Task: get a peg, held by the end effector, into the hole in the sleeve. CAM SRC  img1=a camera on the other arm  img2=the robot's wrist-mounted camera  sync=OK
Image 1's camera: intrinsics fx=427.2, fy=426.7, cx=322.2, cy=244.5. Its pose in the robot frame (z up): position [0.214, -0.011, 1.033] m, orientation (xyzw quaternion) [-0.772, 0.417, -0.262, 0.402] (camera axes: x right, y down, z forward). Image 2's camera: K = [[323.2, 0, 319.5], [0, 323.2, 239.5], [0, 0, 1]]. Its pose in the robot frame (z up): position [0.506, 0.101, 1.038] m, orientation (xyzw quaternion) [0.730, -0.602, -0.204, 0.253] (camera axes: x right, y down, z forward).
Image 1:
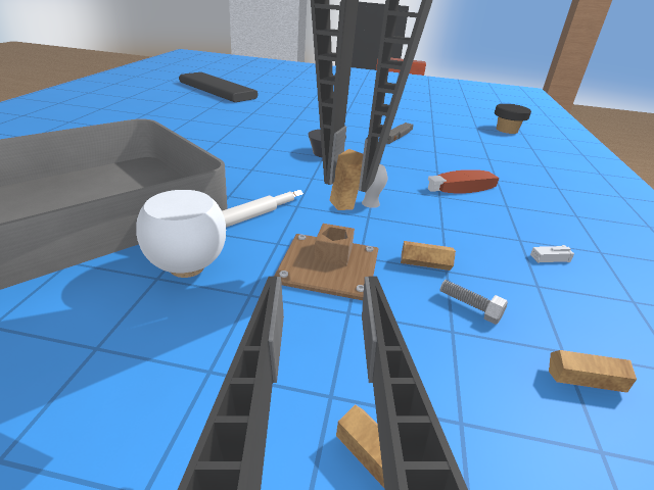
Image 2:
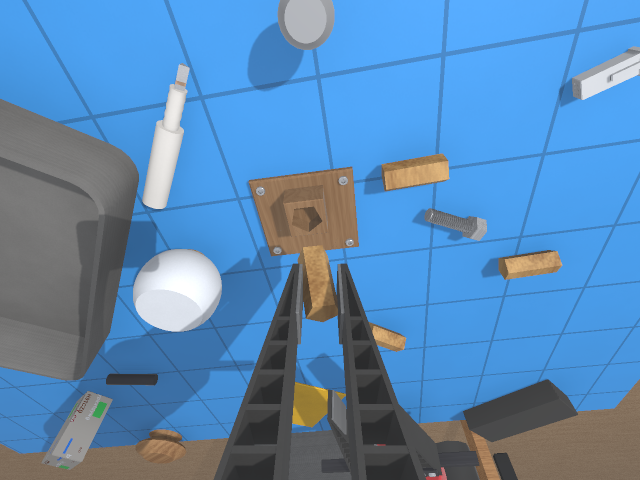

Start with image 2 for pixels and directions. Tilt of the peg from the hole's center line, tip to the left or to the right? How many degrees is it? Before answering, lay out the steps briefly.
Tip at (312, 254)
30 mm back along its center line: (323, 311)
If it were straight, that would be at (311, 303)
The difference has a component of 11.8 px to the right
At about 2.49 px/mm, that's 11.8 / 2.49 = 4.7 mm
Its tail end leans asin(4.7 / 30) = 9° that way, so its tip points to the left
Final answer: Left, 9 deg

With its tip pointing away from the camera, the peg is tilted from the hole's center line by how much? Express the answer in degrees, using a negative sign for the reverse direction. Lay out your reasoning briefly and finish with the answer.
Tip at (312, 254)
30 mm back along its center line: (323, 311)
If it were straight, that would be at (311, 303)
The difference has a component of 9.2 px further from the camera
At about 1.64 px/mm, that's 9.2 / 1.64 = 5.6 mm
Its tail end leans asin(5.6 / 30) = 11° that way, so its tip points nearer to the camera
Final answer: -11

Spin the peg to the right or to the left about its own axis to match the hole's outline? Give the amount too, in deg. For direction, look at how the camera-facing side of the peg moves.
Left, 8 deg

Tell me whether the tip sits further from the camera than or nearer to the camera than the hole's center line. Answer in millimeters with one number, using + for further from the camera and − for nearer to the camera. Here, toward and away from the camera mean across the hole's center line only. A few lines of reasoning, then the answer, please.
Image 2: tip at (312, 254), hole at (306, 219)
Image 1: tip at (342, 202), hole at (335, 233)
Let g be the gap along the axis, d the offset away from image 2's camera, and s the offset to the right in image 2
s ≈ 3.7 mm
In image 2 it looks 16.5 mm out along the axis: 0.56 g + 0.83 d - 0.02 s = 16.5
In image 1 it looks 18.0 mm out along the axis: 0.86 g - 0.49 d - 0.16 s = 18.0
Solving: g = 23.8 mm, d = 3.9 mm
Final answer: 3.9
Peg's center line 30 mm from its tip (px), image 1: (352, 158)
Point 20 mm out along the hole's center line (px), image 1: (338, 204)
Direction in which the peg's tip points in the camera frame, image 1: [-0.14, 0.68, 0.72]
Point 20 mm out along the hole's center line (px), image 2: (305, 242)
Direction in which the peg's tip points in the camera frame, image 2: [-0.16, -0.75, 0.65]
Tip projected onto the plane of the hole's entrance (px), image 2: (313, 225)
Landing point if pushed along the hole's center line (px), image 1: (338, 238)

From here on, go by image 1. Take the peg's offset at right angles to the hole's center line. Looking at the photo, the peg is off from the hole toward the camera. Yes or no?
Yes

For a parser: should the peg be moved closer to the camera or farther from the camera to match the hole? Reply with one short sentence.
It should be moved farther from the camera.
